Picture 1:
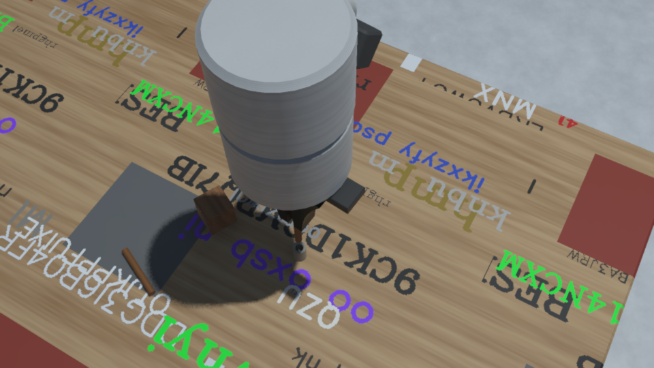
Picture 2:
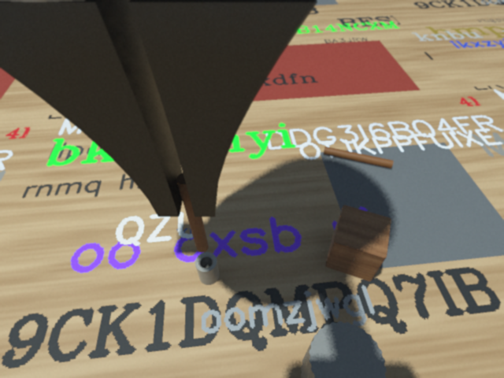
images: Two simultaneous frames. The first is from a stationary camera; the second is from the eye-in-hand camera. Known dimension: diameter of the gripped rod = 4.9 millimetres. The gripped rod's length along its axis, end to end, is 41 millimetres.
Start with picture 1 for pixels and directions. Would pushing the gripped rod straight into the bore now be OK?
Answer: Yes. It's lined up and straight, so push it straight in.

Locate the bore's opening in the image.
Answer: (299, 247)

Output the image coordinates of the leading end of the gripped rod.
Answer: (298, 239)

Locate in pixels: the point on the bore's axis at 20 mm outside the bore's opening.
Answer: (297, 234)

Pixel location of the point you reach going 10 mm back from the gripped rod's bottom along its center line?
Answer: (297, 232)

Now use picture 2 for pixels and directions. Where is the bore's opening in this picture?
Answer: (205, 261)

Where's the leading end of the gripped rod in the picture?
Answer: (202, 247)

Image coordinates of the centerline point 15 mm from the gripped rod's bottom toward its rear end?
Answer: (197, 226)

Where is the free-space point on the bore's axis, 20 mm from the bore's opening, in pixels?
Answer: (199, 236)

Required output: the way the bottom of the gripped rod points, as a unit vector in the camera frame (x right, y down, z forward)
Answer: [0.01, 0.65, 0.76]

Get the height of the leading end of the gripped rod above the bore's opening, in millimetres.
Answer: 12.4

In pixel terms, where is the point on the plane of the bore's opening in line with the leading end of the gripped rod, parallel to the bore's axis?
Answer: (206, 261)

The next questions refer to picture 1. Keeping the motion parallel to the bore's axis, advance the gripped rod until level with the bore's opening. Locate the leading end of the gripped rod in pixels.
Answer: (299, 247)
